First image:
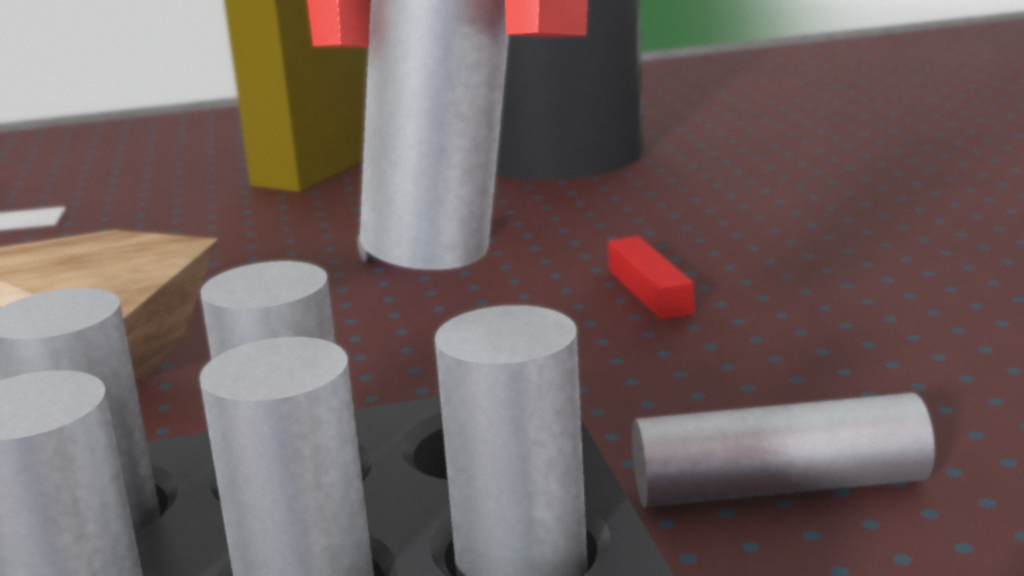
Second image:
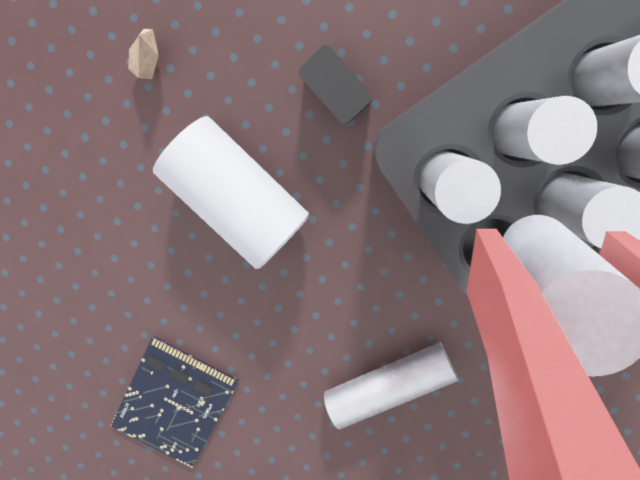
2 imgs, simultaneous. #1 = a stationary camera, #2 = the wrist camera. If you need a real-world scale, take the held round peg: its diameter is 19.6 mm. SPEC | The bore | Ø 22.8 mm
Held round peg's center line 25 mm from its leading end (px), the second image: (551,269)
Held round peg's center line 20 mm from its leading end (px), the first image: (433,116)
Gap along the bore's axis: 40.0 mm
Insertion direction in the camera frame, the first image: [0.06, 0.92, 0.38]
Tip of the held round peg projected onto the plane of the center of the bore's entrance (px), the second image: (500,222)

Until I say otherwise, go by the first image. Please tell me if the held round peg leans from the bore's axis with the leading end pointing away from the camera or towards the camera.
Away

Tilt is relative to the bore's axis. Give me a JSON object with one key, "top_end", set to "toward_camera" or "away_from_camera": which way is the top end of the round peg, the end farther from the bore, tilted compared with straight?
{"top_end": "toward_camera"}

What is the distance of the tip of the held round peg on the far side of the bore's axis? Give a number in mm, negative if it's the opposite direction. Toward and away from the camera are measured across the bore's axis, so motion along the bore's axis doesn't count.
-8.6

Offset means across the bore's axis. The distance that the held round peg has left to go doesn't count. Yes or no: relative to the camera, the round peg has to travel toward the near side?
No
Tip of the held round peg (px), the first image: (424,240)

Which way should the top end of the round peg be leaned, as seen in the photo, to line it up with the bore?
Left

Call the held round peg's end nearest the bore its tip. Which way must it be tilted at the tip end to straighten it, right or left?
right
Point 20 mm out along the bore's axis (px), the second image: (509,263)
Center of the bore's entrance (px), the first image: (478,440)
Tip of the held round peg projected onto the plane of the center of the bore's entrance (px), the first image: (445,469)
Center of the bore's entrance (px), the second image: (494,249)
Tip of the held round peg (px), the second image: (536,247)
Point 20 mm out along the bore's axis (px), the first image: (470,334)
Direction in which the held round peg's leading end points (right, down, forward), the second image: [0.26, -0.19, 0.95]

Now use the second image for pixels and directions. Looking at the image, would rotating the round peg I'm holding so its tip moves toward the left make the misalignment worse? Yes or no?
No

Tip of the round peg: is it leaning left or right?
Right.
